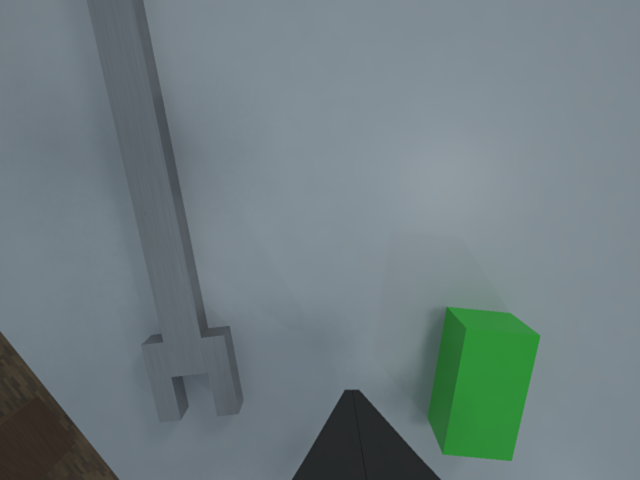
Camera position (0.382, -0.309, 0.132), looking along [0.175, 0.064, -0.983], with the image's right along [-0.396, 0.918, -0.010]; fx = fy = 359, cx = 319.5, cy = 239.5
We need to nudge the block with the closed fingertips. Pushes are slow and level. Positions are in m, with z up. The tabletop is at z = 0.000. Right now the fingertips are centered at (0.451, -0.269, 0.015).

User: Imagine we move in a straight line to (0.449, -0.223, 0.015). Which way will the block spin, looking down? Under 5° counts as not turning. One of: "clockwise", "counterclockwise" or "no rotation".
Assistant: counterclockwise

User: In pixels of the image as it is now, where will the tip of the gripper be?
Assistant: (467, 437)

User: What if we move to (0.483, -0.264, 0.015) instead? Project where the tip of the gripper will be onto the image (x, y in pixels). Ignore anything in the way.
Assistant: (327, 472)

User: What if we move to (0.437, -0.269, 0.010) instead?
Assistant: (365, 357)
